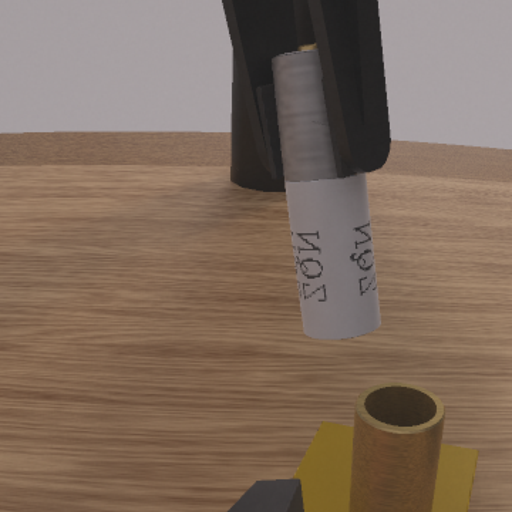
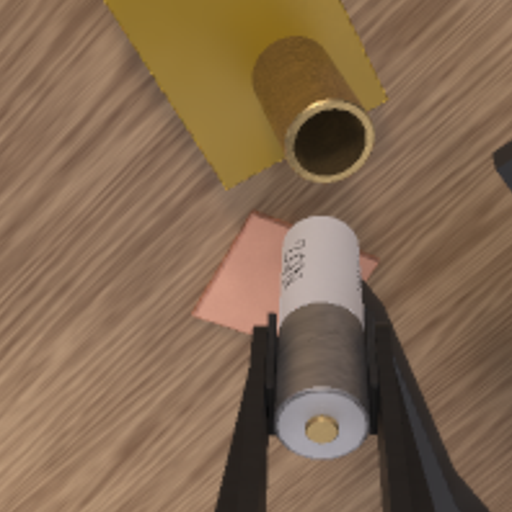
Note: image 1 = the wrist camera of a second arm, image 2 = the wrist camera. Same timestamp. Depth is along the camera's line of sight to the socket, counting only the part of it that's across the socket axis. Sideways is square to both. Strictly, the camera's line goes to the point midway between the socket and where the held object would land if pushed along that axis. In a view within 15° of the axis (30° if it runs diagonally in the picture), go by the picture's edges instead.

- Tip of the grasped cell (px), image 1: (342, 328)
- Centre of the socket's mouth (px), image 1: (400, 405)
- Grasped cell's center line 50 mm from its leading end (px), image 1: (312, 52)
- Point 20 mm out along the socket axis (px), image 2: (358, 192)
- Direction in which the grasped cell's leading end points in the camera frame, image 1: [0.08, 0.94, 0.33]

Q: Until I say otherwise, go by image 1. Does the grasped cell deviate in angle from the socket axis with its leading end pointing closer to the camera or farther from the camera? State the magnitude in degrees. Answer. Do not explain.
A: Closer, 9°
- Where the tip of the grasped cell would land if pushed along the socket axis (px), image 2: (297, 197)
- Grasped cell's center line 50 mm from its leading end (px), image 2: (322, 426)

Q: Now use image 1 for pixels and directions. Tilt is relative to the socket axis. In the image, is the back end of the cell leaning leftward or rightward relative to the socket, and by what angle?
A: Leftward, 10°
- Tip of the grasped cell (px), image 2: (320, 247)
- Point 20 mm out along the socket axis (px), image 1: (409, 317)
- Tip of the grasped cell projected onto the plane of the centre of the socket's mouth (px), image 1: (338, 415)
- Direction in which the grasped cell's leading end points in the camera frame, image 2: [0.02, -0.57, 0.82]
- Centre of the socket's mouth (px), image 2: (330, 143)

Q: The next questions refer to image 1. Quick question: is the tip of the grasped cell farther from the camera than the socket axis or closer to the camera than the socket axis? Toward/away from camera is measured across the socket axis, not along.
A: Closer

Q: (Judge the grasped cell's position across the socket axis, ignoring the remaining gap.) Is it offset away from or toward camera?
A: Toward
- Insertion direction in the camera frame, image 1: [-0.10, 0.88, 0.47]
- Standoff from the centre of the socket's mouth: 19 mm
